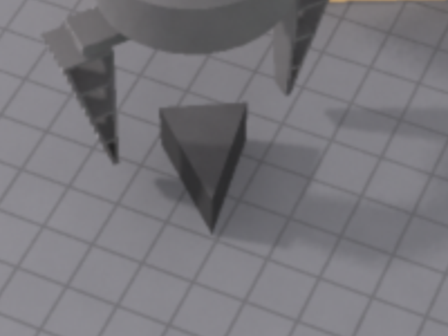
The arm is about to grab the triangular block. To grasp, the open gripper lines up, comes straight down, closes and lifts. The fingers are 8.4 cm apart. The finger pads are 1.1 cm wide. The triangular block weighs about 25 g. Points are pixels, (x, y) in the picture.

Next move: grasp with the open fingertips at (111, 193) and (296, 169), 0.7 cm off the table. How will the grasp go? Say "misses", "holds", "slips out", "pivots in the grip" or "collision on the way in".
holds
